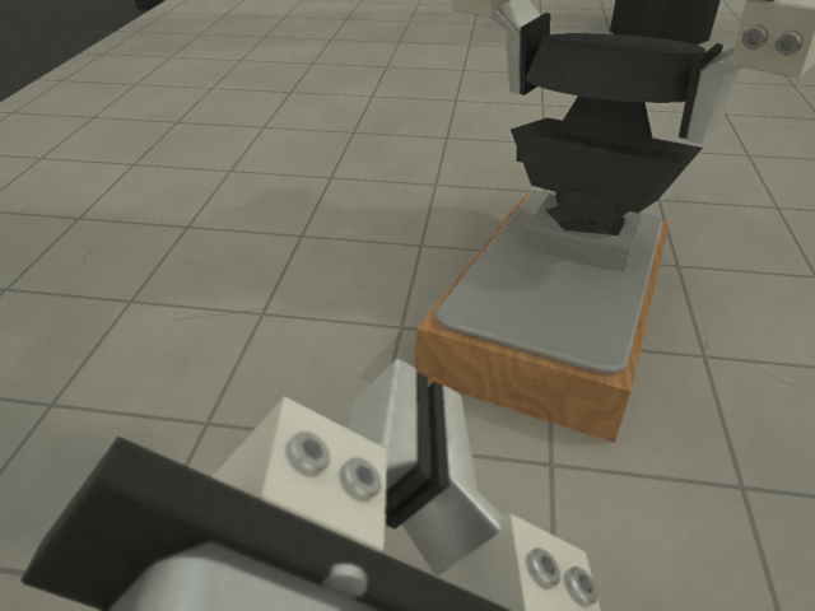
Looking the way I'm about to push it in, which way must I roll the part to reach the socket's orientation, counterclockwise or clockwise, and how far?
Counterclockwise, 15.0°.
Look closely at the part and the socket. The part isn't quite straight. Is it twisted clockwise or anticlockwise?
clockwise
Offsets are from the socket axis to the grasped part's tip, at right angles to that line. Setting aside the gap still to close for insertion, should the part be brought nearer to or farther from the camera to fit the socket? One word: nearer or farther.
nearer
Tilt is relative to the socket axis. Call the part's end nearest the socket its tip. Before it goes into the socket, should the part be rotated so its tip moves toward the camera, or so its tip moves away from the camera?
It should be rotated so its tip moves away from the camera.
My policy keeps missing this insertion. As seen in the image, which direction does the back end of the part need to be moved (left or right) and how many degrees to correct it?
Right, 1.8 degrees
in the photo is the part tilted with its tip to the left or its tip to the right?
right
